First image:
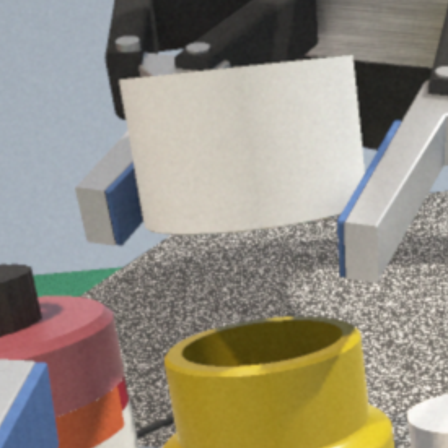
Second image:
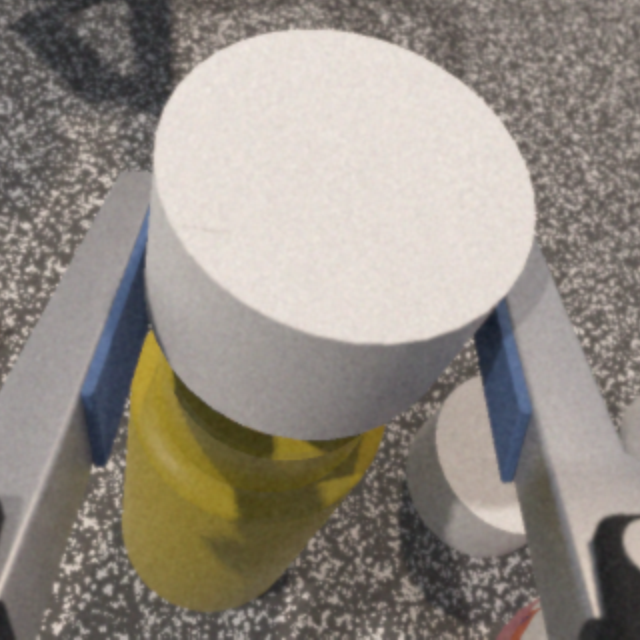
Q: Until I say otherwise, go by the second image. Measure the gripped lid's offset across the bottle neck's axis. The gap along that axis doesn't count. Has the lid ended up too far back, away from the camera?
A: No
